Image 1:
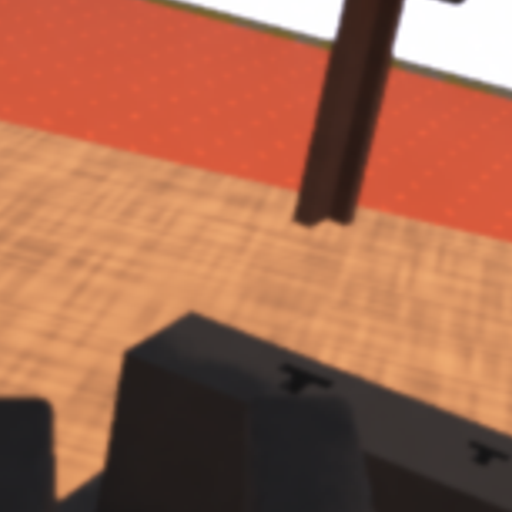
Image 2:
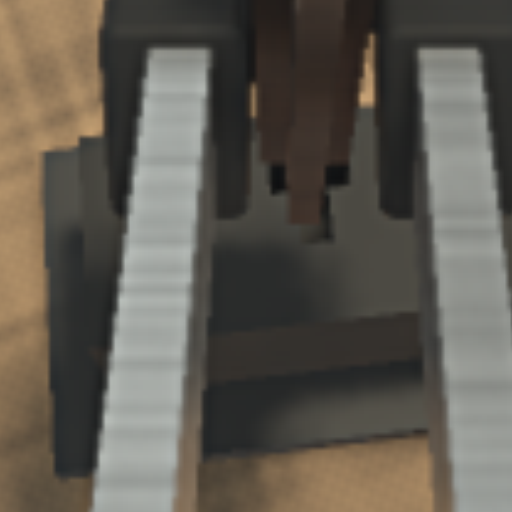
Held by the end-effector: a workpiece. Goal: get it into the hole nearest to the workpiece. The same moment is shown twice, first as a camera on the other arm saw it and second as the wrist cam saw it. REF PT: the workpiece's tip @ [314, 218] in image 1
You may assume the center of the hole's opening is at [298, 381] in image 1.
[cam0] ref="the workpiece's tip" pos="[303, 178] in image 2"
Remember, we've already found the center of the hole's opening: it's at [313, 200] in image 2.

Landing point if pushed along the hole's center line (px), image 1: [277, 388]
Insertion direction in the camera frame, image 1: [-0.16, 0.91, 0.38]
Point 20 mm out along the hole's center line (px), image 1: [326, 258]
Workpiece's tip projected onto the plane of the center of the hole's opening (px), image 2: [304, 245]
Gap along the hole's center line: 26.7 mm
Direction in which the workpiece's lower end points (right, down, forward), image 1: [-0.17, 0.90, 0.41]
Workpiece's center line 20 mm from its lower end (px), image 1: [346, 82]

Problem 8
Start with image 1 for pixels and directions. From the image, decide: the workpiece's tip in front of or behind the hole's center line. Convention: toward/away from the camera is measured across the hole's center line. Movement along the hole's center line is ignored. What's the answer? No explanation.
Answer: In front

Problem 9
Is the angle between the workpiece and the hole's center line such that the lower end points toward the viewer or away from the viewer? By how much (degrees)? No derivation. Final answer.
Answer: 1.6° away
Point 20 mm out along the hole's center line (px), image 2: [313, 148]
